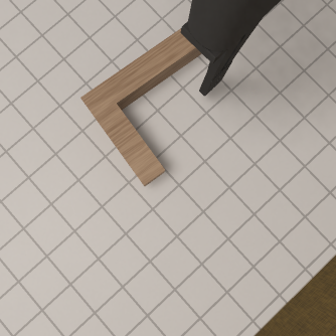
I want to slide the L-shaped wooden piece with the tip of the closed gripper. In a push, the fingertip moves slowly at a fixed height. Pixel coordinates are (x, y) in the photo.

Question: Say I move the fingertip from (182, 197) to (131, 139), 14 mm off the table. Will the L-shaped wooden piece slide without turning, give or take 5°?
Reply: No
